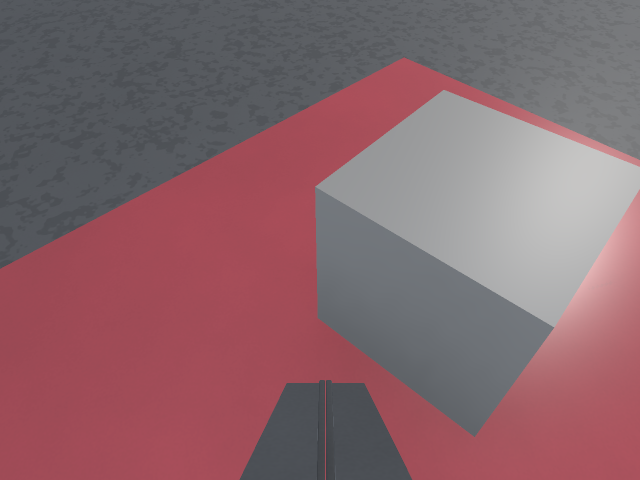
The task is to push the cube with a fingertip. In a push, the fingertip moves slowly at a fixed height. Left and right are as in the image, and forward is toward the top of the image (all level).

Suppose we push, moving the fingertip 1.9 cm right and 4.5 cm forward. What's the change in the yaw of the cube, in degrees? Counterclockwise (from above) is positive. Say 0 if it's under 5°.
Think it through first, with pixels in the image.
The push goes from (325, 418) to (391, 257).
In the image, it goes mostly up.
The center of mass is at (458, 255). Projected to the push's height, it's at (453, 269).
The push's line passes left of the center of mass.
Pushing up, left of the center of mass, turns it clockwise.
Answer: -26
